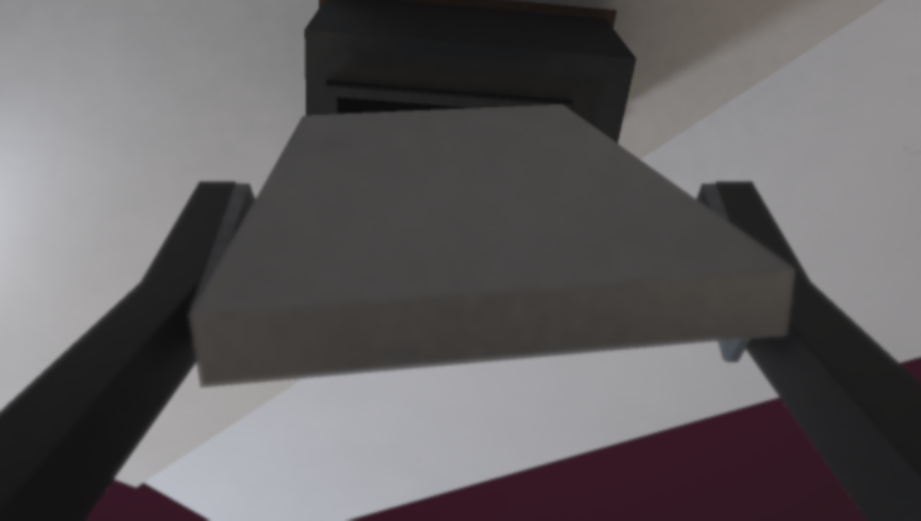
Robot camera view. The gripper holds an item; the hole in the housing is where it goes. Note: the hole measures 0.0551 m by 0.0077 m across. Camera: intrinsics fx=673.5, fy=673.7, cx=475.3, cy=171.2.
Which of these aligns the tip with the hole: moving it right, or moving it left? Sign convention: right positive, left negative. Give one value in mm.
2.9
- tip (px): (436,126)

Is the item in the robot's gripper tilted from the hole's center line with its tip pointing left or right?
left

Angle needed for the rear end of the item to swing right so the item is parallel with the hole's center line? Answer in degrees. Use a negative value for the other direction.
-5
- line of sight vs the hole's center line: 23°

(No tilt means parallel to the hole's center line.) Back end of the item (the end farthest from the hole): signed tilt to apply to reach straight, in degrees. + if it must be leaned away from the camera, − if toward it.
12°

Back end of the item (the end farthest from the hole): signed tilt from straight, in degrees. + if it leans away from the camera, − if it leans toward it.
-12°

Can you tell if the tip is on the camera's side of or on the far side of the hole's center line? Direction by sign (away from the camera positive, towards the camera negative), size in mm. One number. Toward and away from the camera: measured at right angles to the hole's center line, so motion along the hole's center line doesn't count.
-8.8
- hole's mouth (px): (449,120)
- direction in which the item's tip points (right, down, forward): [-0.13, -0.28, 0.95]
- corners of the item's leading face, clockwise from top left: (302,115), (562,104), (561,135), (305,148)
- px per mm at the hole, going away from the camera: 3.7
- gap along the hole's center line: 23.4 mm
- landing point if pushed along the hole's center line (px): (437,86)

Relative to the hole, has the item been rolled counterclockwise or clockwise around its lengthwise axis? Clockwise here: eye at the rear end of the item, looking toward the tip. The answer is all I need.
counterclockwise

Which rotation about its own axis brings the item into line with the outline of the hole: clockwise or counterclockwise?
clockwise
